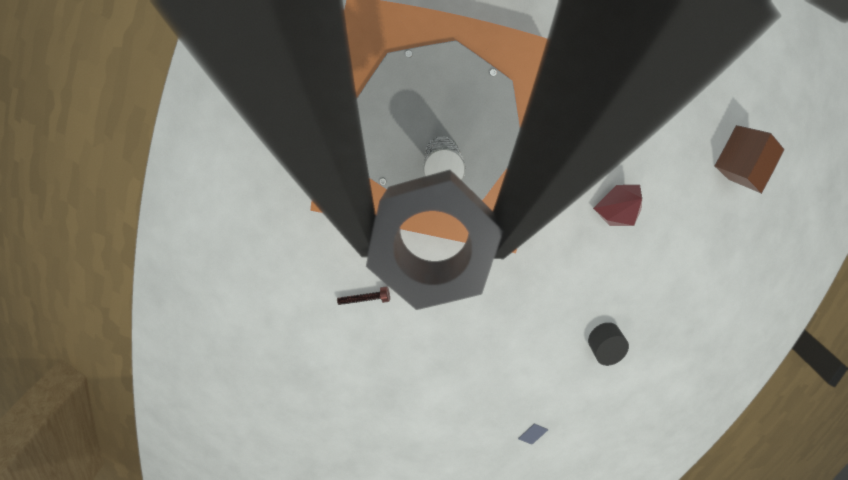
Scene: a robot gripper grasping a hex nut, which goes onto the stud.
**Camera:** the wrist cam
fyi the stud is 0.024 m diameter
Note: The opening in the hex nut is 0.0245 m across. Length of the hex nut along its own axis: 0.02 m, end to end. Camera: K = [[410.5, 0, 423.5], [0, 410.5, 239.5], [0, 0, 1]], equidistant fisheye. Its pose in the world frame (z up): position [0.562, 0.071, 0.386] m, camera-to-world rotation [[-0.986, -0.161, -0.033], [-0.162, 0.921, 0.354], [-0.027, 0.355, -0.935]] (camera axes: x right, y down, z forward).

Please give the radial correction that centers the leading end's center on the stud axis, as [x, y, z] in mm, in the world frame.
[-4.2, -6.1, 0.0]
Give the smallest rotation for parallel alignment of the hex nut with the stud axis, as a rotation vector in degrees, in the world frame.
[-1, -2, 0]
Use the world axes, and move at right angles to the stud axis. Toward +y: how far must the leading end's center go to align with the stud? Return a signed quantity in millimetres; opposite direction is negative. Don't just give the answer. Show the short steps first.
Move to the right ≈ 5.2 mm, along [-0.99, -0.16, 0.00]
Move toward the bottom of the picture ≈ -5.3 mm, along [-0.16, 0.99, 0.00]
y: 5.2 × -0.16 + -5.3 × 0.99 = -6.1 mm
Answer: -6.1
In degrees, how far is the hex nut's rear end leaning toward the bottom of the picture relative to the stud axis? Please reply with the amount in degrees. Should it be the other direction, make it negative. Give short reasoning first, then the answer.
Leading end at [434, 229]
20 mm back along its center line: [432, 248]
If it were straight, that would be at [434, 250]
The difference has a component of 1.4 px toward the top of the picture
At about 2.99 px/mm, that's 1.4 / 2.99 = 0.5 mm
Its rear end leans asin(0.5 / 20) = 1° that way, so its leading end points toward the bottom of the picture
Answer: -1
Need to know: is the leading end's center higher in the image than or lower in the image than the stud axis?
Lower
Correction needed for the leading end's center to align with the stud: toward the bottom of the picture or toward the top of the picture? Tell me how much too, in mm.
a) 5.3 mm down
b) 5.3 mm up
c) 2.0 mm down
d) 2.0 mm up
b
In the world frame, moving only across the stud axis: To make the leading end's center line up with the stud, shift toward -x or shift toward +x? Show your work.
Move to the right ≈ 5.2 mm, along [-0.99, -0.16, 0.00]
Move toward the bottom of the picture ≈ -5.3 mm, along [-0.16, 0.99, 0.00]
x: 5.2 × -0.99 + -5.3 × -0.16 = -4.3 mm
Answer: -x
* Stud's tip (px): [444, 169]
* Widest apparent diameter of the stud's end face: 40 px
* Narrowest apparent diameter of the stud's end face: 39 px
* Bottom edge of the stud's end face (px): [444, 188]
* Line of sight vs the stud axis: 11 deg
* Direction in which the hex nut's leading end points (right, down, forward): [0.05, -0.33, 0.94]
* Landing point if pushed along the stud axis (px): [434, 178]
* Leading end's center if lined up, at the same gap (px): [449, 215]
